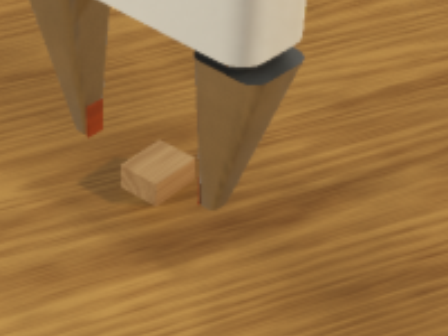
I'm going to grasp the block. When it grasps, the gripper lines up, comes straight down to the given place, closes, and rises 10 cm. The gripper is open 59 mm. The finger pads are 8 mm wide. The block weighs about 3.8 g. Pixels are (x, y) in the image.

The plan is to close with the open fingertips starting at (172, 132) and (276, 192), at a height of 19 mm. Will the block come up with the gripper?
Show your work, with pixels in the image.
Way in: clear.
Between the pads: nothing. They close 8 mm short of it.
Answer: No
